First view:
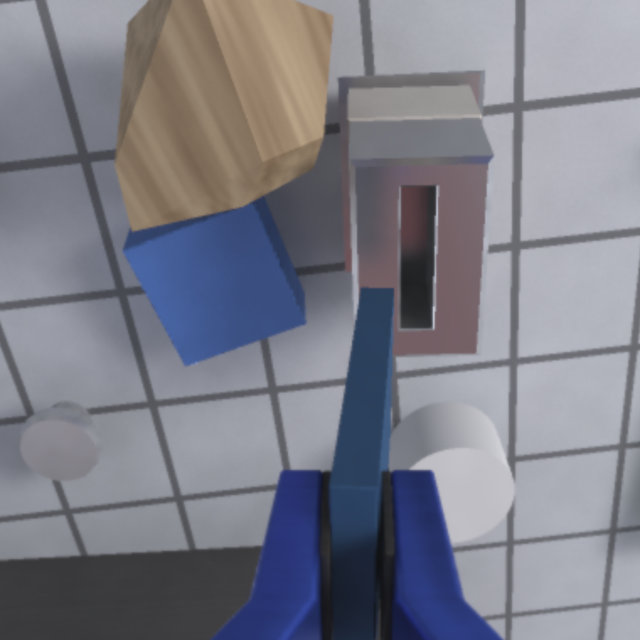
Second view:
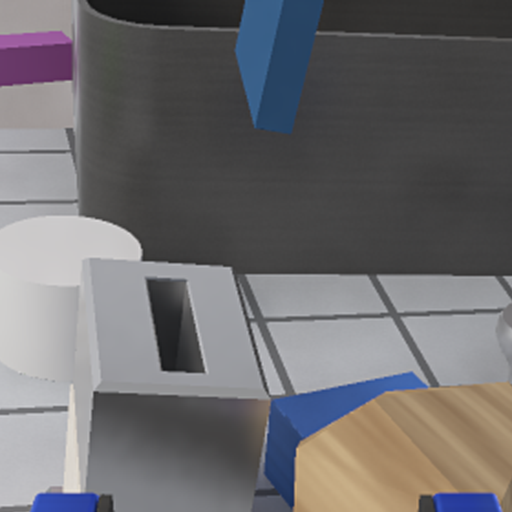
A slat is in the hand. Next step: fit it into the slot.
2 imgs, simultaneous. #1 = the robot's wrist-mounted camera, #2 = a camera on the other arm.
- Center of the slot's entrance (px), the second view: (175, 322)
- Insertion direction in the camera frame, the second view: [-0.15, 0.78, 0.60]
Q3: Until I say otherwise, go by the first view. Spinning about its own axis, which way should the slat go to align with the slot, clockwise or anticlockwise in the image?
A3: It should go anticlockwise.
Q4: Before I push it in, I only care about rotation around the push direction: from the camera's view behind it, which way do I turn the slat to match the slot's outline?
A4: Counterclockwise
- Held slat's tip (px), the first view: (376, 367)
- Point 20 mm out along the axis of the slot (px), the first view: (422, 299)
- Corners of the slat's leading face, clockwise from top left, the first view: (361, 286), (394, 287), (390, 439), (360, 438)
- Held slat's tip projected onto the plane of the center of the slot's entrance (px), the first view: (373, 271)
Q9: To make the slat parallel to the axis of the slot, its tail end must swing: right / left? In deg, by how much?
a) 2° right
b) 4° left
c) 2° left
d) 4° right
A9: d
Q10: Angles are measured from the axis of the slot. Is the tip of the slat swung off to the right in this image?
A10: Yes.
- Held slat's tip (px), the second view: (261, 91)
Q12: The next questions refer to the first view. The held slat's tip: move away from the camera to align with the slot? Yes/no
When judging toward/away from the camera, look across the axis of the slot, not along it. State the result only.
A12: No
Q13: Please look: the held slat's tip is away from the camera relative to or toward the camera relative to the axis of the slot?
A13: Away
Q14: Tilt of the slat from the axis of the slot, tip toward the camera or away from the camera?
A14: Away
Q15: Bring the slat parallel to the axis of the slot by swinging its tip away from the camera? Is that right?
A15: No
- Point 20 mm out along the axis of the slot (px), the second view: (186, 225)
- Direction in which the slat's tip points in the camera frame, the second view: [-0.22, 0.75, 0.62]
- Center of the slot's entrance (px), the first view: (417, 261)
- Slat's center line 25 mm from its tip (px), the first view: (369, 435)
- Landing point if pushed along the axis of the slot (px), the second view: (227, 320)
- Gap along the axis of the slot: 44.8 mm
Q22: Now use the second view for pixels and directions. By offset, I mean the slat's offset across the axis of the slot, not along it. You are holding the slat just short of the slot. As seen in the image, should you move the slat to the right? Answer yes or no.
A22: No
